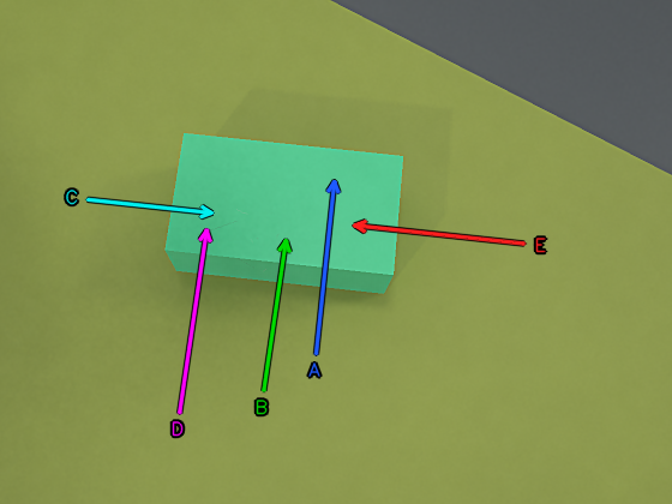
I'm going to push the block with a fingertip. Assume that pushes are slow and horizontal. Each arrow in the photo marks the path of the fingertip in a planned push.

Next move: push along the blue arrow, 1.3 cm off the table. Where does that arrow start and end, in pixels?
From [316, 353] to [334, 181]

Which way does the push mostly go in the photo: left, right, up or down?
up

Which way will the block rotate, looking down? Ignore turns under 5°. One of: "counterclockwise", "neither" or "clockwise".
counterclockwise
